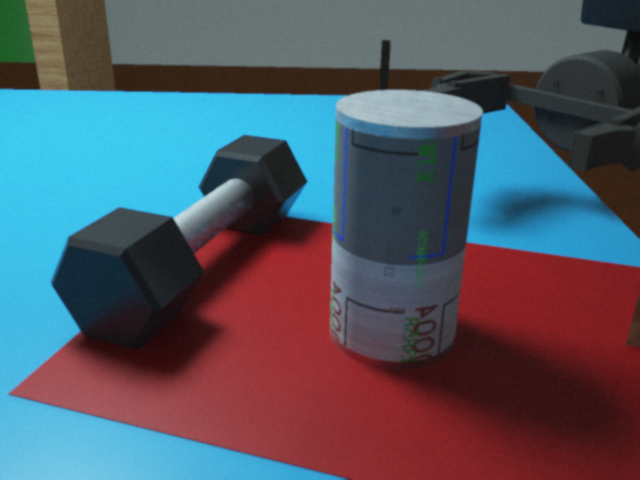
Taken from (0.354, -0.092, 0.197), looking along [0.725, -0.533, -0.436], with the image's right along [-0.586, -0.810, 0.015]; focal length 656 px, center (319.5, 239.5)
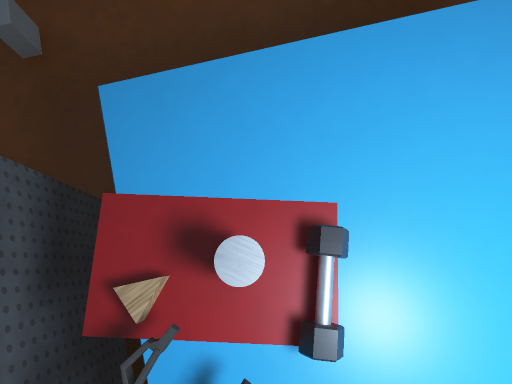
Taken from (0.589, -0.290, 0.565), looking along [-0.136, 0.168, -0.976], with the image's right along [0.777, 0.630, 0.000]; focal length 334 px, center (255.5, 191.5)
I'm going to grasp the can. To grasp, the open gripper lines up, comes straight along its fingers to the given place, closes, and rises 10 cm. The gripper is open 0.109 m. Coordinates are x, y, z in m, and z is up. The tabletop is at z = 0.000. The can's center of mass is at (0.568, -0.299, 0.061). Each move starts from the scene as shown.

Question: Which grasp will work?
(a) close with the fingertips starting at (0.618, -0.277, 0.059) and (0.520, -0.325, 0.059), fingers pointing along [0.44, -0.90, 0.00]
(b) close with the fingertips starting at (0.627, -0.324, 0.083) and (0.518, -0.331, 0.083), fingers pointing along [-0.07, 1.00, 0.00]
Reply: (a)

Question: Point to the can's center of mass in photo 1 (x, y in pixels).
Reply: (399, 228)
